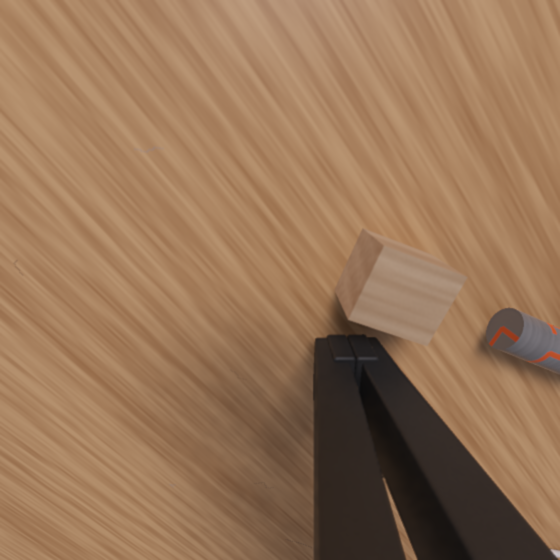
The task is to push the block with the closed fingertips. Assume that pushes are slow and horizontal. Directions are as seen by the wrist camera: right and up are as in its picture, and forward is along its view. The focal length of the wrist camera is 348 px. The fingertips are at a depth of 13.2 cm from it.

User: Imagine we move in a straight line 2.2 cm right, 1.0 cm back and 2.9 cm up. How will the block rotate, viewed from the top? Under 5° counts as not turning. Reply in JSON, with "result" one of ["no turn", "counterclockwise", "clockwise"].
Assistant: {"result": "counterclockwise"}

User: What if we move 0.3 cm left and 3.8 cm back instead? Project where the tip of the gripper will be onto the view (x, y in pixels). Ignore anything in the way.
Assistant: (359, 394)
